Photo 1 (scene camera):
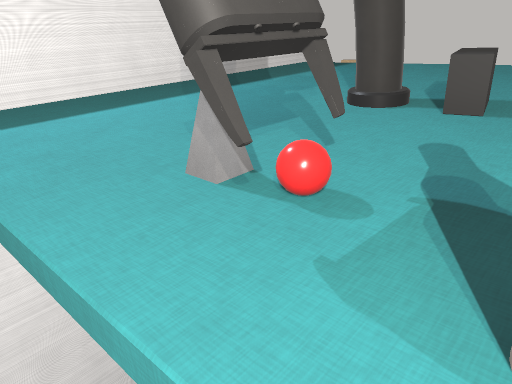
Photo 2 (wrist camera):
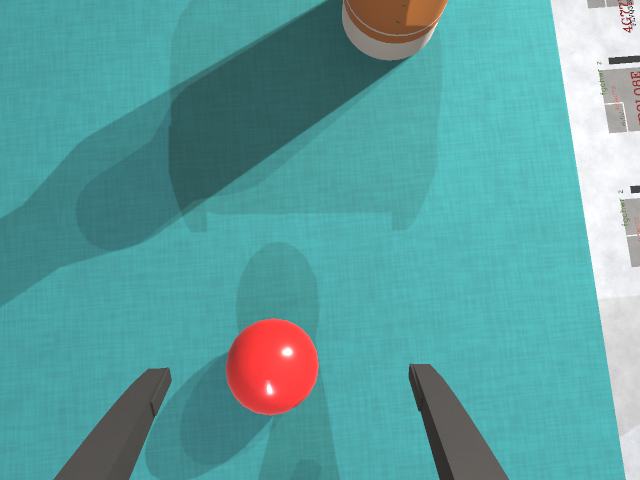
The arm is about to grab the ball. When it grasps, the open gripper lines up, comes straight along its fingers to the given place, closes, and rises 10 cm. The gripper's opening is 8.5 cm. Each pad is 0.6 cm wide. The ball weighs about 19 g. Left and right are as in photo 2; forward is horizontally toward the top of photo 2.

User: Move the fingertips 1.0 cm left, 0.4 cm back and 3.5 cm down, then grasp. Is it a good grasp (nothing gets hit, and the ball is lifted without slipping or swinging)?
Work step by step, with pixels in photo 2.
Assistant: Open fingertips: [176, 365] and [368, 361]
Their height above the table: 1.4 cm
Way in: clear.
The fingers overlap it by 2.4 cm from their tips.
Width at the pads: 3.9 cm
Once gripped, the pads press on it about 10° from head-on.
Weight: about 19 g
Center of mass: [272, 365]
The pads can hold that.
Answer: Yes

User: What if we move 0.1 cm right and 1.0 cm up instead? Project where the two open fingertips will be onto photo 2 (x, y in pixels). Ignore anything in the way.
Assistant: [163, 380] and [417, 375]

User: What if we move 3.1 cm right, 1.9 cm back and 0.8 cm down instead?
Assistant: [261, 422] and [488, 418]

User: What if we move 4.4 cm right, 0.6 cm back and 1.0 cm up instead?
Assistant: [292, 397] and [547, 393]

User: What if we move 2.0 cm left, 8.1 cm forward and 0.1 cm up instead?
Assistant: [126, 152] and [352, 150]

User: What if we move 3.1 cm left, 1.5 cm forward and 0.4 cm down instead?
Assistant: [90, 330] and [321, 327]

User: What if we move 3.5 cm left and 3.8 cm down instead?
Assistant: [122, 355] and [311, 352]
